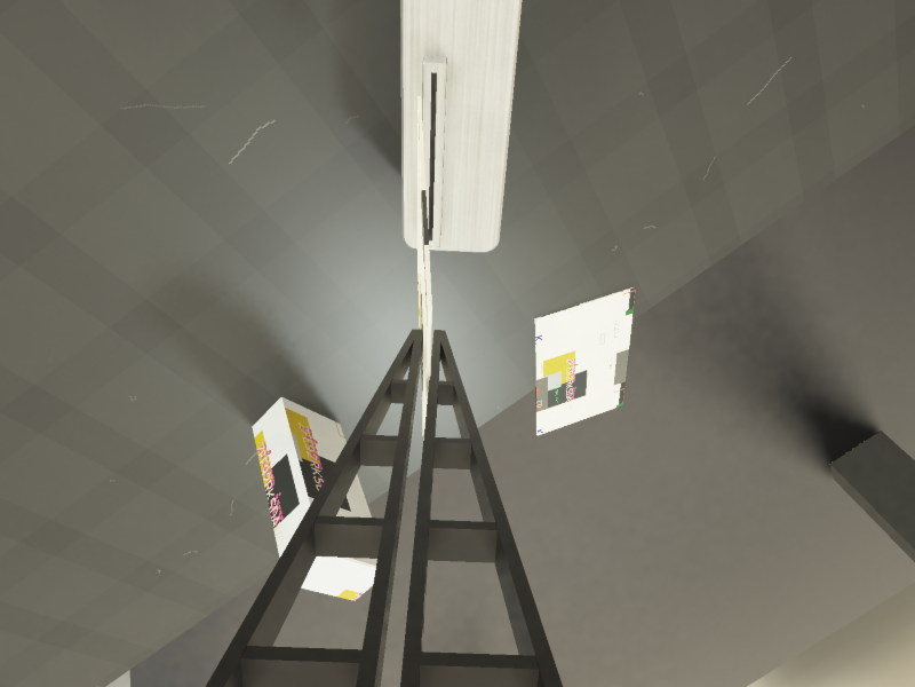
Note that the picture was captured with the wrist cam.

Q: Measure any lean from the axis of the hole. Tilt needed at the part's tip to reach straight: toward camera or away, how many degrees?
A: Away, 3°

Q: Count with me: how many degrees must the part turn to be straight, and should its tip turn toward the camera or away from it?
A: 3 degrees, away from the camera.

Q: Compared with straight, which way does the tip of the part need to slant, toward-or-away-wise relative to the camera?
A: Away from the camera

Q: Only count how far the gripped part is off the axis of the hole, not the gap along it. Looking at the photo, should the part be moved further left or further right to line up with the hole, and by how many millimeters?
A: Further right, 3.1 mm

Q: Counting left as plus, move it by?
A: -3.1 mm

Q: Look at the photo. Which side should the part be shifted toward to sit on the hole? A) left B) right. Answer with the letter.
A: B

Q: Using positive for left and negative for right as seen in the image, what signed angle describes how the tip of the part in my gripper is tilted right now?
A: 5°
